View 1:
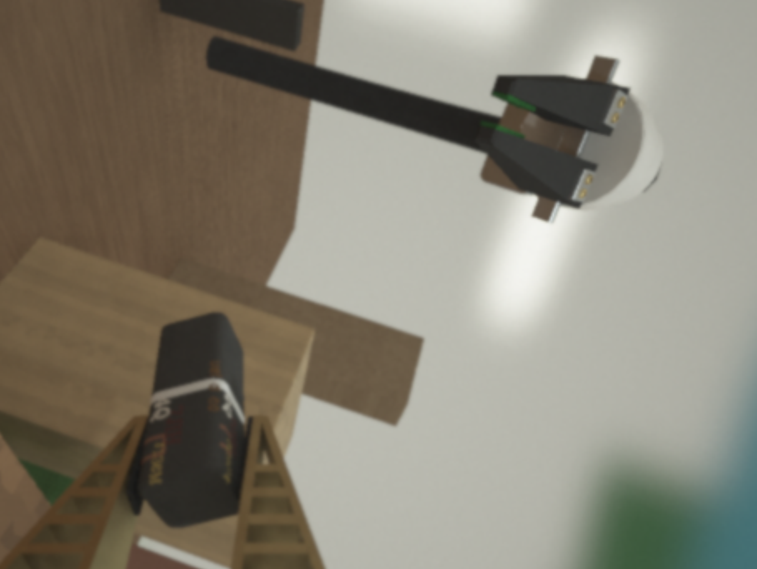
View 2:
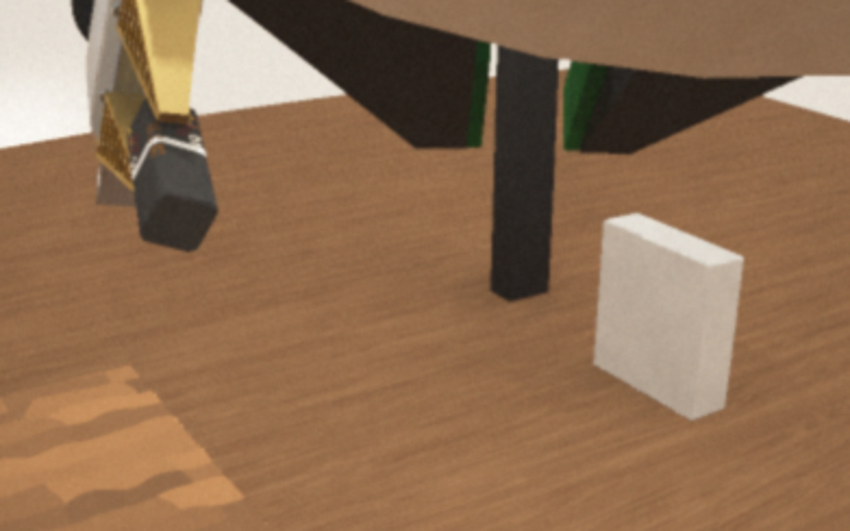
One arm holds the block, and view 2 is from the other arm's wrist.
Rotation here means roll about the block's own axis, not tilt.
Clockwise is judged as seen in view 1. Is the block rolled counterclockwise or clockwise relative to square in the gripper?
counterclockwise

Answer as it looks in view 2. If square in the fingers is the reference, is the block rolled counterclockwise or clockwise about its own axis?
clockwise
